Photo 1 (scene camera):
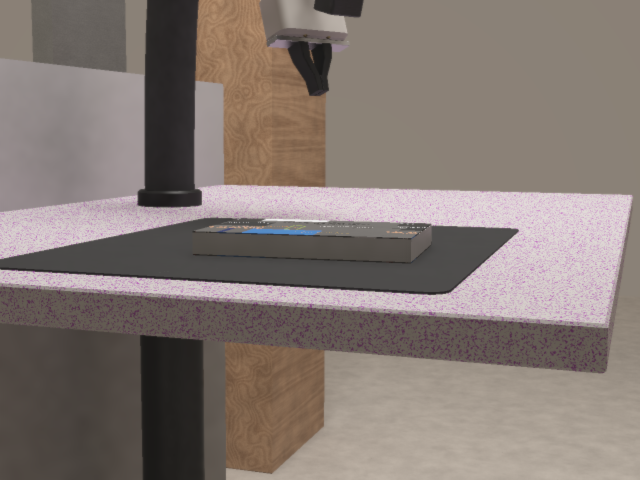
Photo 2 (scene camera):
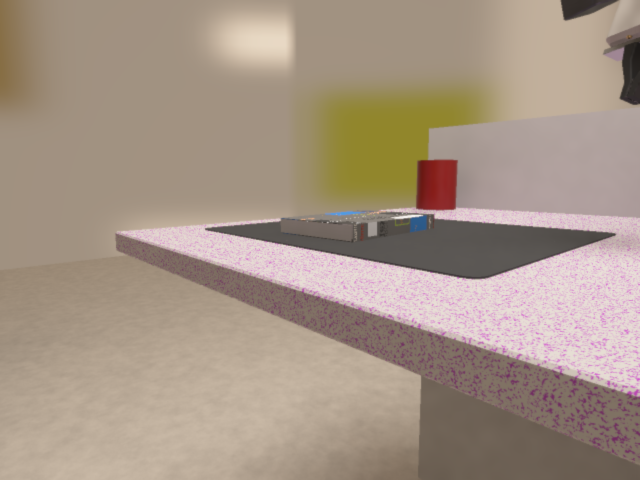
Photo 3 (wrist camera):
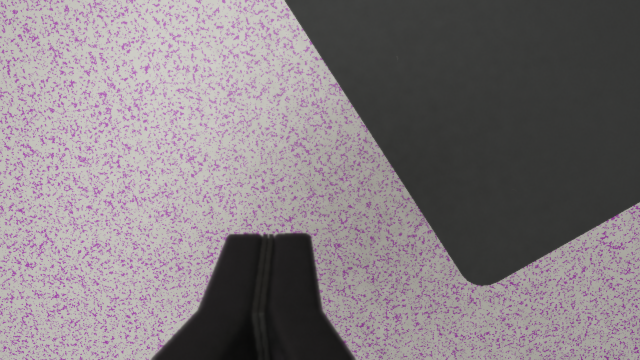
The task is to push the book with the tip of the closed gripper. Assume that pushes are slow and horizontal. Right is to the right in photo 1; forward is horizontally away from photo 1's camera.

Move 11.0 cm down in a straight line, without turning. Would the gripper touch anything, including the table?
No.
